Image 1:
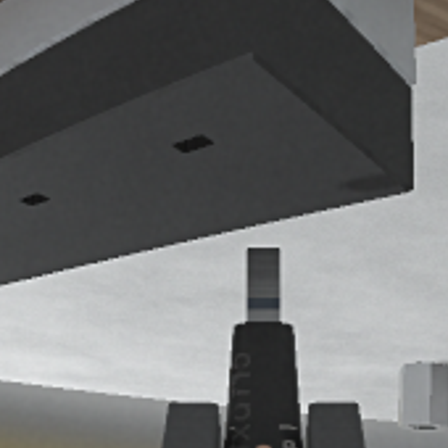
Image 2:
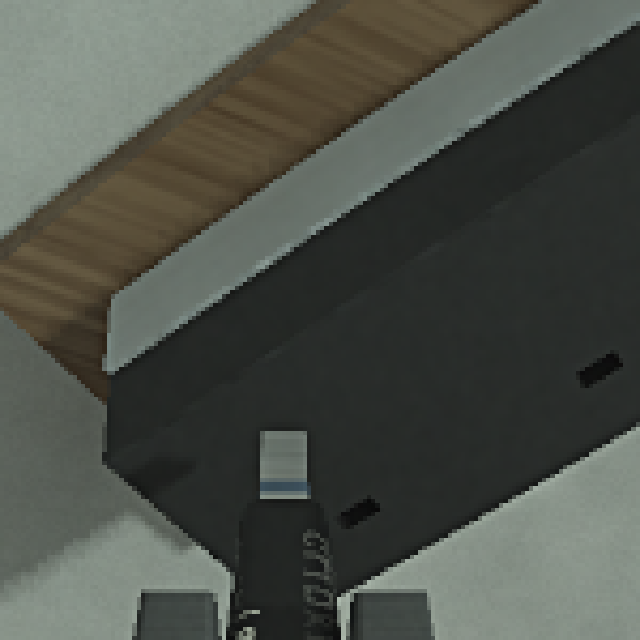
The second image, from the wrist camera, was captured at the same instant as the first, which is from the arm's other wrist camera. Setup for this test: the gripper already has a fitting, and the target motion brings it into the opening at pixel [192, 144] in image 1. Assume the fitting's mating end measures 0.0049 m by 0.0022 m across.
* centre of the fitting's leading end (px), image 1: (263, 251)
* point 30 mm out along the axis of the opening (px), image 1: (165, 374)
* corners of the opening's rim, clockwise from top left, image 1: (170, 145), (201, 134), (216, 143), (184, 153)
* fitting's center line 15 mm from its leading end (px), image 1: (263, 349)
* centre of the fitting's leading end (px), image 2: (283, 438)
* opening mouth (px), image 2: (357, 513)
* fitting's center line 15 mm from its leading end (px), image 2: (283, 541)
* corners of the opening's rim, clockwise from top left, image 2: (333, 518), (370, 496), (382, 509), (346, 530)
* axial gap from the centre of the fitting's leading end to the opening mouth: 7.0 mm
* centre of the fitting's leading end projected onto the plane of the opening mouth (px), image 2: (279, 398)
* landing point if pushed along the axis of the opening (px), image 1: (267, 207)

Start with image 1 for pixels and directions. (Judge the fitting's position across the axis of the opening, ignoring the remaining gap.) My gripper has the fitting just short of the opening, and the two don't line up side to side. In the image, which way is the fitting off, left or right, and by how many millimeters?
Right, 11.1 mm

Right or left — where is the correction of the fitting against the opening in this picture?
Left

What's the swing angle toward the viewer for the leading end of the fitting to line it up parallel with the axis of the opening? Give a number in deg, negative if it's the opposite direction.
3

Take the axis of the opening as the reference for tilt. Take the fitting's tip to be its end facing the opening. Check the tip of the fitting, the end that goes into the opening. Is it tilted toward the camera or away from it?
Away from it

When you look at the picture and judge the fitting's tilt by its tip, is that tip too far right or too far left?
The tip is too far left.

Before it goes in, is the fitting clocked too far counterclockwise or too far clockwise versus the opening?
clockwise

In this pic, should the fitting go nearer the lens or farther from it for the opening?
Nearer
